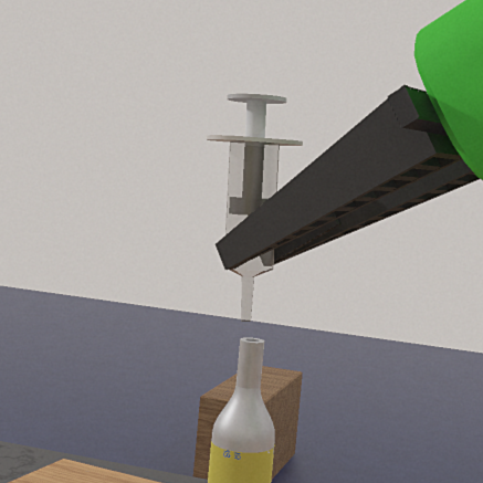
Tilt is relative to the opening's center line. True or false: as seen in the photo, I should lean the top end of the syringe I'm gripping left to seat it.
False
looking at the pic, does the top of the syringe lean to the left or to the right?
left
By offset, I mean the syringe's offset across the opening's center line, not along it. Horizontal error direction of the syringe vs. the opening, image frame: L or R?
L
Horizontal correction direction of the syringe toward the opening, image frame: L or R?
R
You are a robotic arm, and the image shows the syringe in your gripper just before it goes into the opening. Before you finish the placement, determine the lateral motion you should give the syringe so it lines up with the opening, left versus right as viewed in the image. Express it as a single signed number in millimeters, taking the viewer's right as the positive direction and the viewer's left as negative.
+3 mm
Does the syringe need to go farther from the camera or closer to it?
Farther from the camera, by 10 mm.
